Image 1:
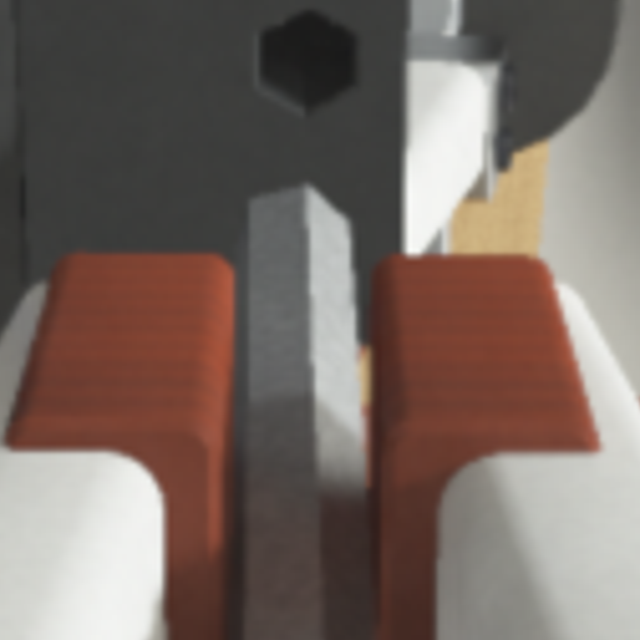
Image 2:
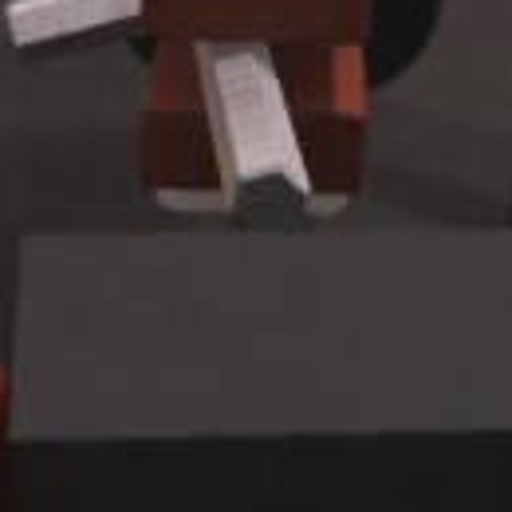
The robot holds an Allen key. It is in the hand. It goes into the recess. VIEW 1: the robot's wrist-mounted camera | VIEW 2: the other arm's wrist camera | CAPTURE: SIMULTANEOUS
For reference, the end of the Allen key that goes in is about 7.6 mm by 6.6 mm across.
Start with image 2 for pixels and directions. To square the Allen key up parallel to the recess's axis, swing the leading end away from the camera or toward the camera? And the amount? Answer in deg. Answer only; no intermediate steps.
toward, 1 degree
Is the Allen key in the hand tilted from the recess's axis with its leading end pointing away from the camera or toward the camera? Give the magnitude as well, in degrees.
away, 1 degree
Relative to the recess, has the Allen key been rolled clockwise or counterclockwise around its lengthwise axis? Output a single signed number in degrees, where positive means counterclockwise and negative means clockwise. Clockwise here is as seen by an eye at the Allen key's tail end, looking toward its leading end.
-15
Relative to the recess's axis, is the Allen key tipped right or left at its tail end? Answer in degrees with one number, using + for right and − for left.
-1
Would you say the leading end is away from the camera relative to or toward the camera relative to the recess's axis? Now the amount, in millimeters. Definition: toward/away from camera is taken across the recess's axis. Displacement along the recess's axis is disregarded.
away, 0.5 mm
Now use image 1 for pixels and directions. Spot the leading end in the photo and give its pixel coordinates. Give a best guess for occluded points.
[291, 234]
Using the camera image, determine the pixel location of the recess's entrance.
[306, 62]
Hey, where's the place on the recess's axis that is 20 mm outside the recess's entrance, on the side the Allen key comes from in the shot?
[307, 159]
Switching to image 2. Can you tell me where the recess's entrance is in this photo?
[331, 321]
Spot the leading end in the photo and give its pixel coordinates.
[269, 204]
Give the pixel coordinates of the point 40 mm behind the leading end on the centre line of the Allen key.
[233, 60]
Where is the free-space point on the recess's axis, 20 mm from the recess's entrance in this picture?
[306, 223]
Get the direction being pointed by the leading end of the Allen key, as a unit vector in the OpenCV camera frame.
[0.11, 0.44, -0.89]
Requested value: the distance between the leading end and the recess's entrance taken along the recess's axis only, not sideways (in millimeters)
27.1 mm
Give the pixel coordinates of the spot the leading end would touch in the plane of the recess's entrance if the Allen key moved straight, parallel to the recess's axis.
[298, 334]
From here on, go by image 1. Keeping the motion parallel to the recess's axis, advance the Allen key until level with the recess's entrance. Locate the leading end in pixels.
[291, 94]
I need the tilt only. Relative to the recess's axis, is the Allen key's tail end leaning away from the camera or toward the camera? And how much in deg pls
away, 1 degree
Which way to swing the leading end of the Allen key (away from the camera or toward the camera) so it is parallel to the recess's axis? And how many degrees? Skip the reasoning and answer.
away, 1 degree
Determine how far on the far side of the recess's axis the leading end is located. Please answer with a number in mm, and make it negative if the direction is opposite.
2.5
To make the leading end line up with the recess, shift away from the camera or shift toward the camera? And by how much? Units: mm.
toward, 2.5 mm
